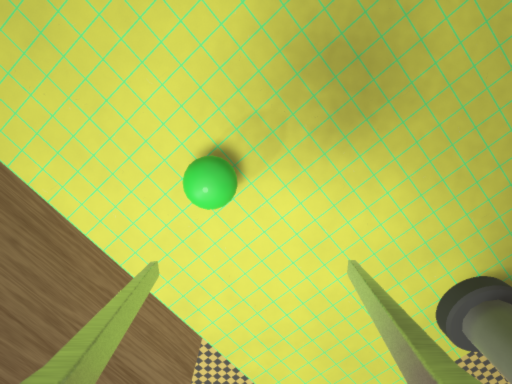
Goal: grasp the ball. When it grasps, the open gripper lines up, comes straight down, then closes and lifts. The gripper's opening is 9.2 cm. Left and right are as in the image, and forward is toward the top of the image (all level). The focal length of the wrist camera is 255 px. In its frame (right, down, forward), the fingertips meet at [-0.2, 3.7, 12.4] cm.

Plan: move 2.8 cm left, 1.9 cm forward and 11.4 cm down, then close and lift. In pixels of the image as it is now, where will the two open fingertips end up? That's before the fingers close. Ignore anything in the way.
[172, 178] and [274, 177]

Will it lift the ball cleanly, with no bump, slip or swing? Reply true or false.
true
